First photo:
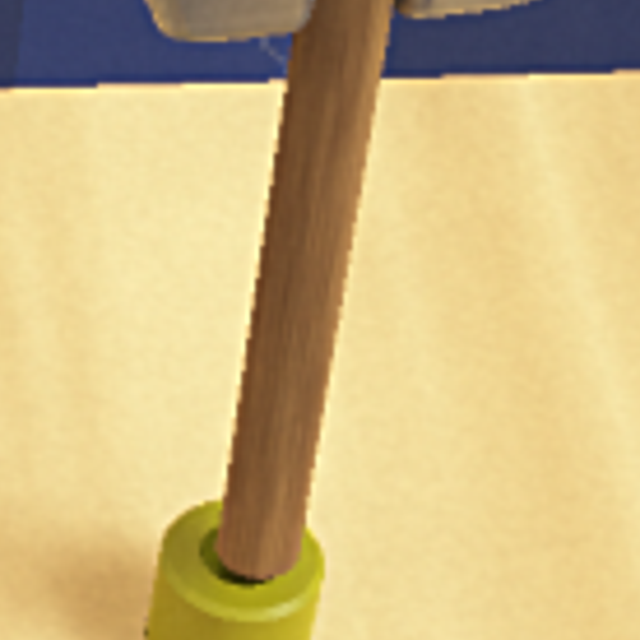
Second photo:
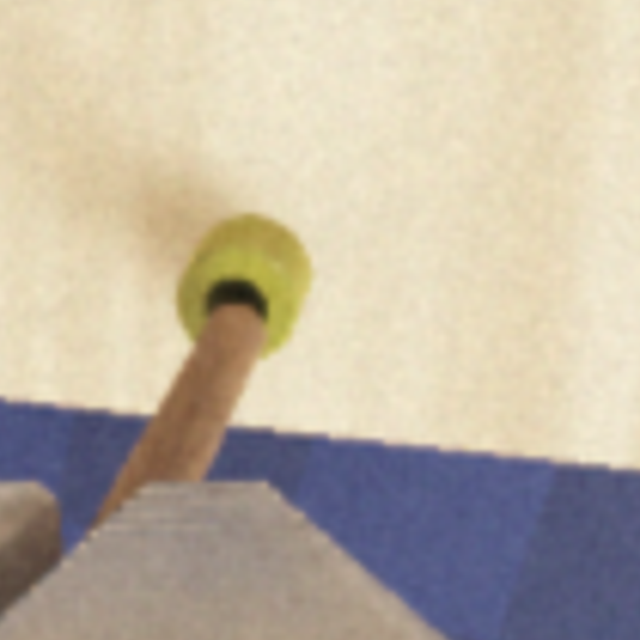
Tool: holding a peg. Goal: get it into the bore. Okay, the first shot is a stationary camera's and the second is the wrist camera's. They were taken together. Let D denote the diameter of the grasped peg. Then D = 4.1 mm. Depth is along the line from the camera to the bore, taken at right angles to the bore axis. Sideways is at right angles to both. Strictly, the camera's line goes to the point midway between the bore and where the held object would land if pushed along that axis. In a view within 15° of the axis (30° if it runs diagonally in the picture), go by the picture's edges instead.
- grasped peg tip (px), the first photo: [258, 548]
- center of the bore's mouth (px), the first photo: [243, 553]
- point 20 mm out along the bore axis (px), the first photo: [298, 262]
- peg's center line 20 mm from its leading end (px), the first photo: [306, 244]
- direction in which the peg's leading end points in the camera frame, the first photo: [0.01, 0.66, 0.75]
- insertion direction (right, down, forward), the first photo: [-0.01, 0.64, 0.77]
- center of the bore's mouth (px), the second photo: [235, 307]
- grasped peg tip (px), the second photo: [235, 334]
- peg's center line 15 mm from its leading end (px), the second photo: [188, 424]
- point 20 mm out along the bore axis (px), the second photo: [175, 439]
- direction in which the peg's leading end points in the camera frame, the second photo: [0.00, -0.37, 0.93]
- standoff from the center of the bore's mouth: 1.7 mm
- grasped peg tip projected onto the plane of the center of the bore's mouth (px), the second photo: [240, 324]
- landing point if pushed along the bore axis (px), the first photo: [253, 571]
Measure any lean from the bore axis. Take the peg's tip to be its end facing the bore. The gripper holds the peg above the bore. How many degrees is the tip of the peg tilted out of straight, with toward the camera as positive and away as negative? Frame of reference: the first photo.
+2°
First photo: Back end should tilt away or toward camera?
toward
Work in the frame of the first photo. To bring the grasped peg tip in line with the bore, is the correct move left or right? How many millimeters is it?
0.7 mm left
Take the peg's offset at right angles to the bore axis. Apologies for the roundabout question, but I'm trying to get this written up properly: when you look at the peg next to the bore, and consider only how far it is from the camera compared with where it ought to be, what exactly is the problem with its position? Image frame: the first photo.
It's too close to the camera
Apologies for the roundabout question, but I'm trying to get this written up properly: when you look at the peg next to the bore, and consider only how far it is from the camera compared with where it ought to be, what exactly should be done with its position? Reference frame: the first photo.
Move it farther from the camera
